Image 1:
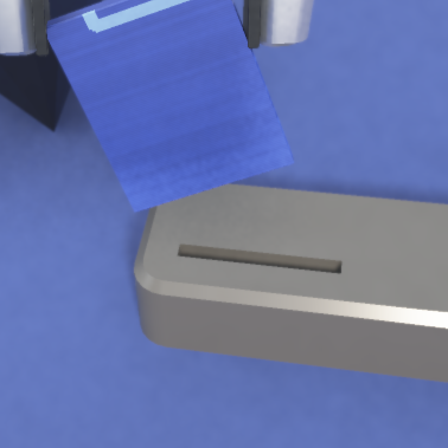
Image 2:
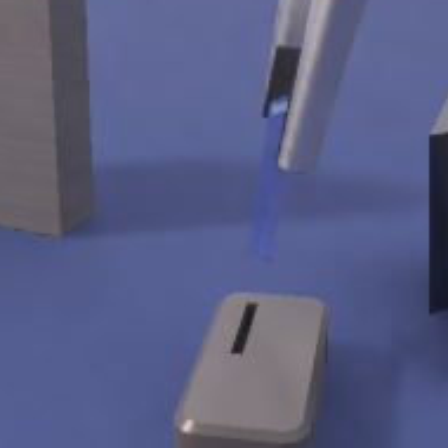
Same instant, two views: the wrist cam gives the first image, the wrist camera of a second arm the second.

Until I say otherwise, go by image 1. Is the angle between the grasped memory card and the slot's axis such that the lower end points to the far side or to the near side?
Near side

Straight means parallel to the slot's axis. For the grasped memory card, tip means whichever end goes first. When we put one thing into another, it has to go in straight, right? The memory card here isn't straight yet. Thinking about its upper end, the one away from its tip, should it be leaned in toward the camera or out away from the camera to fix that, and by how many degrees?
In toward the camera, 8 degrees.

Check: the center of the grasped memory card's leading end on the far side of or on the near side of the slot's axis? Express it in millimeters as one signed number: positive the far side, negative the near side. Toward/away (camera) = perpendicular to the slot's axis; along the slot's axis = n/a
2.5

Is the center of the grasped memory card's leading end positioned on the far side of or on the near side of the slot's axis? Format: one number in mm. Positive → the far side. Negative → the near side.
2.5

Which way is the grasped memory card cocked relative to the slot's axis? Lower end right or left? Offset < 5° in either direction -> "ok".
Right

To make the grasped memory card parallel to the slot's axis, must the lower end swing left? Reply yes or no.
Yes

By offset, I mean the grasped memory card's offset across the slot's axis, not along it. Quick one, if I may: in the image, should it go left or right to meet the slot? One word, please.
right

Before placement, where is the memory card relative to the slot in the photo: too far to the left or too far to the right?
It's too far to the left.

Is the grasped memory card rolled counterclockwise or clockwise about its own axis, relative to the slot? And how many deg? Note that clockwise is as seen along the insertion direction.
13° counterclockwise

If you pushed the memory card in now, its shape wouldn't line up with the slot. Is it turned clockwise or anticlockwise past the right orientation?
It's turned anticlockwise past it.
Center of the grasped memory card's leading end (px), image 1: [213, 184]
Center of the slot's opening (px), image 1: [258, 258]
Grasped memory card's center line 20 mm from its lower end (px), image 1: [163, 71]
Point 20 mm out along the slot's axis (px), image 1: [259, 161]
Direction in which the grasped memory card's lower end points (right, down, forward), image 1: [0.36, 0.79, 0.50]
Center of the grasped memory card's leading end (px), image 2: [258, 256]
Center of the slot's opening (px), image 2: [244, 327]
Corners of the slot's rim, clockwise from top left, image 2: [247, 302], [258, 303], [242, 354], [230, 353]
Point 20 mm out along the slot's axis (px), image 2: [247, 236]
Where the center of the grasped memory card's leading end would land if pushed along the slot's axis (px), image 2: [256, 313]
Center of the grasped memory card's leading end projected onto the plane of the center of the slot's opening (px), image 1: [215, 246]

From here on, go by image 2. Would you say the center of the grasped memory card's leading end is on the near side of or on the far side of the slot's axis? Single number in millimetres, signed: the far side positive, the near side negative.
6.6

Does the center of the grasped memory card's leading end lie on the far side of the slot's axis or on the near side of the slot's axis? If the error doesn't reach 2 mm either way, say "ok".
Far side
